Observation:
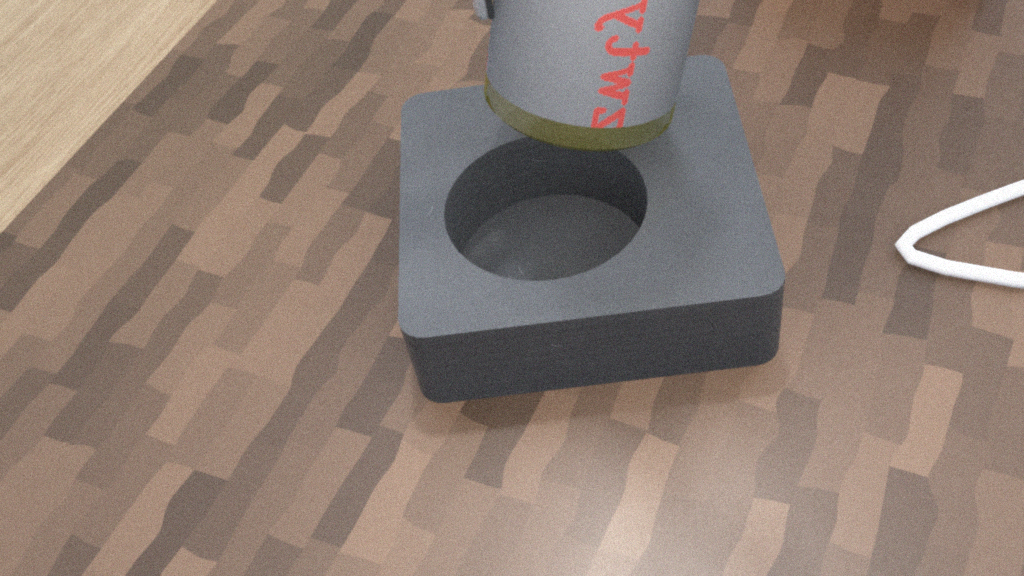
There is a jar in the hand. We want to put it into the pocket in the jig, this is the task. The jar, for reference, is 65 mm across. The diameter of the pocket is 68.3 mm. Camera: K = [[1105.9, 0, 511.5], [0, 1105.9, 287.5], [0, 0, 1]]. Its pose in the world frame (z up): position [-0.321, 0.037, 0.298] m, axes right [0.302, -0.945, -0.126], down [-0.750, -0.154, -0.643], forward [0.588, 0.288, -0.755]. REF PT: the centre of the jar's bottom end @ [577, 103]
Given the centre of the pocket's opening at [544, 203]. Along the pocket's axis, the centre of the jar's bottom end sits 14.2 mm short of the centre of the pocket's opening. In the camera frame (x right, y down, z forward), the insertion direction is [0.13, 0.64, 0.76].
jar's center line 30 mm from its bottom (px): [591, 22]
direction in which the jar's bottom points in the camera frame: [-0.11, 0.78, 0.62]
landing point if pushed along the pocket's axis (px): [581, 134]
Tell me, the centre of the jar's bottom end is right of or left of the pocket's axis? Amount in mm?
right, 15.2 mm
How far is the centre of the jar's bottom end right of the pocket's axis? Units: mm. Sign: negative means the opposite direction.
15.2
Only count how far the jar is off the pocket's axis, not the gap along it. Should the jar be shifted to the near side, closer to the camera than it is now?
Yes
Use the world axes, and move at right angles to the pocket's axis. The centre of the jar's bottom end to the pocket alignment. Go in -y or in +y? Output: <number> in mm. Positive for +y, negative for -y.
3.0
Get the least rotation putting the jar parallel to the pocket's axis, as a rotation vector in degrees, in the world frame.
[-10, -15, 0]
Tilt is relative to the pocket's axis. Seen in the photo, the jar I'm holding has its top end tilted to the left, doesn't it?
No
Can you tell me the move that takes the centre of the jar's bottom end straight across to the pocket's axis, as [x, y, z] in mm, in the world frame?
[-34.7, 3.0, 0.0]
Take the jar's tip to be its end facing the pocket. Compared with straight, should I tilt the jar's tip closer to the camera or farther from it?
Farther from the camera.
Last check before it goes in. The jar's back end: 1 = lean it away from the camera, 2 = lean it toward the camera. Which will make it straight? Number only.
2
